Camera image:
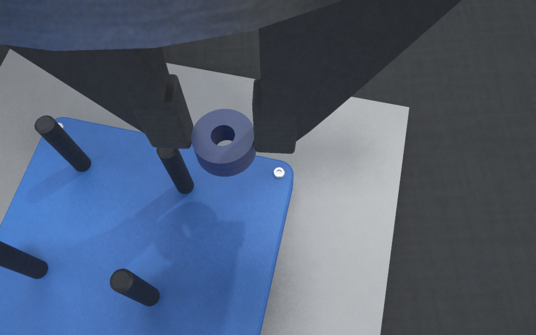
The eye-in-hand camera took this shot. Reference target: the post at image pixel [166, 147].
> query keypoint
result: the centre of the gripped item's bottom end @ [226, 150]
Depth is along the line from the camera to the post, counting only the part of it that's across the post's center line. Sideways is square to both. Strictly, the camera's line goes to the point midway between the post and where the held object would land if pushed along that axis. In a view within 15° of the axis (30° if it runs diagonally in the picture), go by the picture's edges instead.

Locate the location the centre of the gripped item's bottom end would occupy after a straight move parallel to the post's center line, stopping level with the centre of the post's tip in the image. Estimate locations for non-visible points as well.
[227, 152]
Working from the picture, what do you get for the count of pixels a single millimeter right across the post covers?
3.4
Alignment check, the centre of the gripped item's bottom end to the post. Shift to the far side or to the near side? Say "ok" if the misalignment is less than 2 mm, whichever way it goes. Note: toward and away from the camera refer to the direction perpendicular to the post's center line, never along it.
far side
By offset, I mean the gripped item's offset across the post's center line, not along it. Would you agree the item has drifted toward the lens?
Yes
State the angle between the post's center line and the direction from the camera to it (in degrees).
29
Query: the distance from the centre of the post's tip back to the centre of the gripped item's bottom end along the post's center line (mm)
2
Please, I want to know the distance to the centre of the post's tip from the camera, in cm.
14.2 cm
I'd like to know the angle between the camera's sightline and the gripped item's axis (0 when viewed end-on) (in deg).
30
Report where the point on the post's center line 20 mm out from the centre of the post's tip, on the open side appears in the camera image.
[149, 114]
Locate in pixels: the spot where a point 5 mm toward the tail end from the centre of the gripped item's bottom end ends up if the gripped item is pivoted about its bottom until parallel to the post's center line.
[224, 142]
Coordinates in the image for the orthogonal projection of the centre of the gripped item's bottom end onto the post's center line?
[164, 145]
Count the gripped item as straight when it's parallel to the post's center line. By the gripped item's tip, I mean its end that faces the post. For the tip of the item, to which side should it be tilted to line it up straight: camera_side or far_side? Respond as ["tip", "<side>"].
["tip", "far_side"]
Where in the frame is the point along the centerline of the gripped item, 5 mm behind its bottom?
[224, 141]
